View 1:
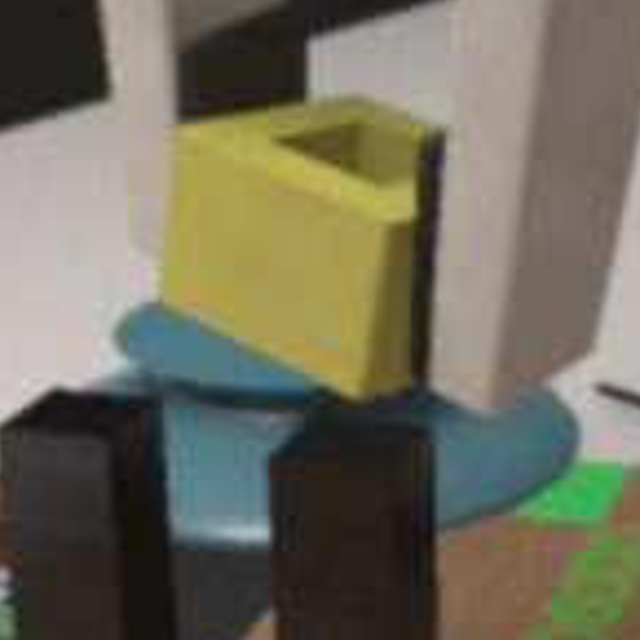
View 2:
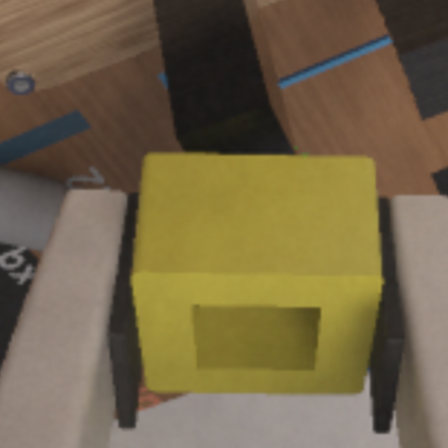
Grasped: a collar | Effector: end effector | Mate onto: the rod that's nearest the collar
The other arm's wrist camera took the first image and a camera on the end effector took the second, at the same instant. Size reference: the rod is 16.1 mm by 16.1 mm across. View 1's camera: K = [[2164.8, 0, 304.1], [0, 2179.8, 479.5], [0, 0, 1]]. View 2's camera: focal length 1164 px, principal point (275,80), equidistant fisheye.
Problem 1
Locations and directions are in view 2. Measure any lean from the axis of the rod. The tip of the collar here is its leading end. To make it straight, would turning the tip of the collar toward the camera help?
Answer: No
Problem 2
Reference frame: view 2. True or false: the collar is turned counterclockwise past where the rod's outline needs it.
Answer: False
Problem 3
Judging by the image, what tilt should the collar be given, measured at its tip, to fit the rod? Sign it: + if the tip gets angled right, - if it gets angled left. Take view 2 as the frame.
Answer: -11°
